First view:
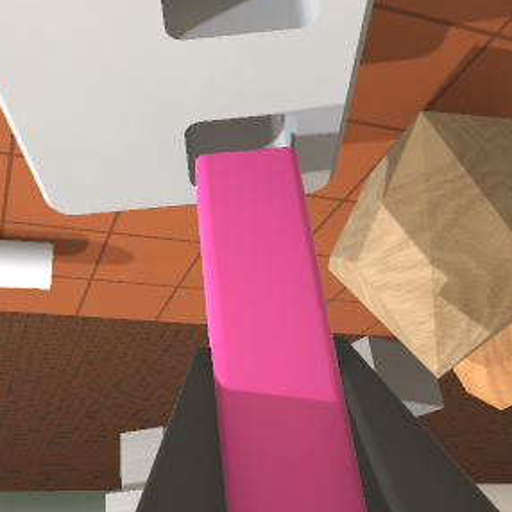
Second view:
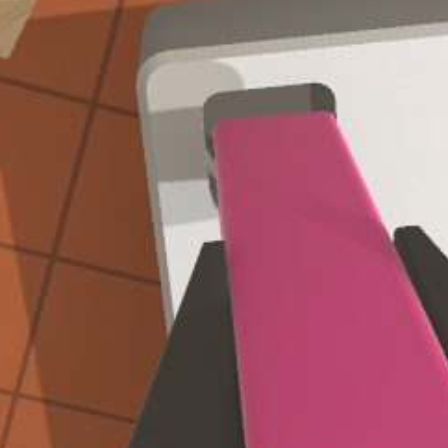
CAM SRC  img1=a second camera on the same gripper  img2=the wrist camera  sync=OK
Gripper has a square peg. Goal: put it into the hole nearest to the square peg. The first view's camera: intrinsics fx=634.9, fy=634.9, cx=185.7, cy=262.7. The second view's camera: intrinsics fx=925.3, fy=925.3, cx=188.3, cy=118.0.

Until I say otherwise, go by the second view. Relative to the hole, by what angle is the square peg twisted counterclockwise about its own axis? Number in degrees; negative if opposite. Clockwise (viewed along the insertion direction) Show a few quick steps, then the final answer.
Across its tip, its midline runs from (221, 173) to (331, 165)
Matched to the hole, that would run from (221, 174) to (331, 164)
So it's rolled about 1° clockwise
=> -1
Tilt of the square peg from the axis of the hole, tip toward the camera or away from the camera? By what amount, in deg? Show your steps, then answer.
If it were straight, the square peg would be seen about 23° from end-on
It's seen about 25° from end-on
Its tail end leans 25 - 23 = 2° away from the camera, so its tip points toward the camera
=> 2° toward
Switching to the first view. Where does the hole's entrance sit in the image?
(240, 153)
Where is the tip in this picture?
(244, 178)
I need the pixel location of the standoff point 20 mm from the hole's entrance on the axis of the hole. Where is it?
(252, 245)
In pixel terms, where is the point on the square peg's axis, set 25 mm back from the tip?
(261, 300)
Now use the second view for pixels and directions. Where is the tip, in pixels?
(276, 169)
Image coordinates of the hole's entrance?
(271, 150)
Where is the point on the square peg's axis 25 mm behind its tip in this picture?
(297, 252)
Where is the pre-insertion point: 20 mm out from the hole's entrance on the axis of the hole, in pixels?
(286, 205)
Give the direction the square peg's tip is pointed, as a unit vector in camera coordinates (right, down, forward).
[-0.01, -0.35, 0.94]
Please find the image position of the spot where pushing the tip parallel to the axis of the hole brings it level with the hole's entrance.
(272, 153)
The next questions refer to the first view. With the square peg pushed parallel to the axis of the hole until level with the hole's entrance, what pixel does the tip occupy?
(240, 151)
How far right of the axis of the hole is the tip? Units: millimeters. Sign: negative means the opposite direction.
0.1
